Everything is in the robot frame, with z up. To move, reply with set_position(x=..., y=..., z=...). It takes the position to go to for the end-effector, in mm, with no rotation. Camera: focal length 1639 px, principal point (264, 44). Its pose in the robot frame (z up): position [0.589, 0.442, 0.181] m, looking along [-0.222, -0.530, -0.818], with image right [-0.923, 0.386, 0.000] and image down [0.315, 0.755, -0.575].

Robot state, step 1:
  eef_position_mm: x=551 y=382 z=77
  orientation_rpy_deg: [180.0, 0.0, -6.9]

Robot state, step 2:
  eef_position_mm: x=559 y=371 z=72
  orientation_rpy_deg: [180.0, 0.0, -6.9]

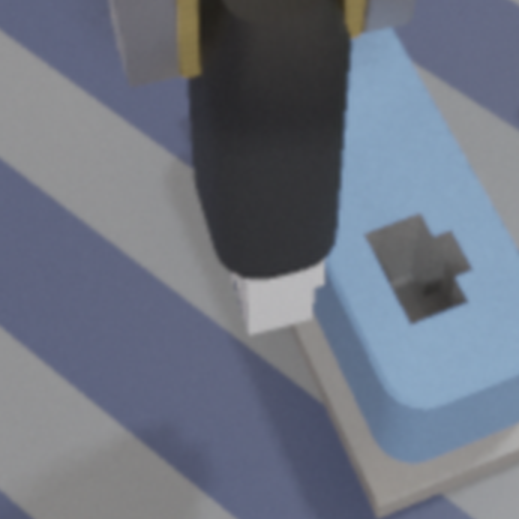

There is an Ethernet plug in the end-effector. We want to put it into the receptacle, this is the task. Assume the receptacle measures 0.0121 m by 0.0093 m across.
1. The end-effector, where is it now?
x=559 y=371 z=72

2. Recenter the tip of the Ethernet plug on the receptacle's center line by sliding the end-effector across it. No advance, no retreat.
set_position(x=541, y=372, z=72)

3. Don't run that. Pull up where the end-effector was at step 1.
x=551 y=382 z=77
